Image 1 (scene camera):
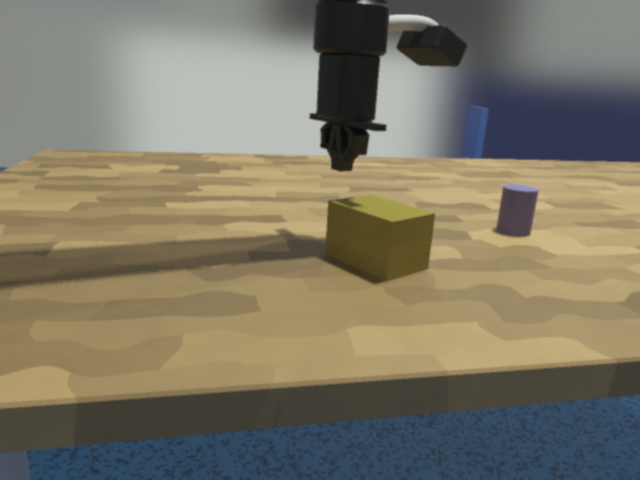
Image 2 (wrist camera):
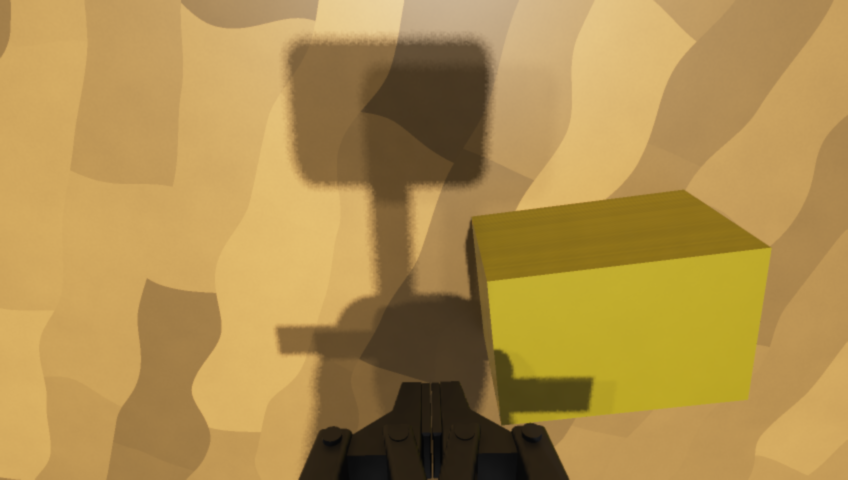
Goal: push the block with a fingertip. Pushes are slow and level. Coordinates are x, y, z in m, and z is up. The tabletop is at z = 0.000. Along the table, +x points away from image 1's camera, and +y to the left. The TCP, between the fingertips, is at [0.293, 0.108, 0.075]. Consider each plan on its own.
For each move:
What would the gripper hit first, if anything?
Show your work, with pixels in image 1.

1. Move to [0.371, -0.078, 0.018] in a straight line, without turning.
Path of the gripper's tip: [341, 170] to [494, 215]
Height above the table: 0.075 m to 0.018 m
After 0.197 m, a finger hits the cylinder at [508, 199].
Answer: The cylinder

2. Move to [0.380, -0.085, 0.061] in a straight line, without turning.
Path of the gripper's tip: [341, 170] to [504, 178]
Height above the table: 0.075 m to 0.061 m
Nothing is in the way.
Answer: Nothing

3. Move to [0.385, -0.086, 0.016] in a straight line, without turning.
Path of the gripper's tip: [341, 170] to [497, 214]
Height above the table: 0.075 m to 0.016 m
After 0.195 m, a finger hits the cylinder at [507, 195].
Answer: The cylinder

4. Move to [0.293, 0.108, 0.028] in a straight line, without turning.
Path of the gripper's tip: [341, 170] to [338, 216]
Height above the table: 0.075 m to 0.028 m
After 0.034 m, a finger hits the block at [357, 196].
Answer: The block
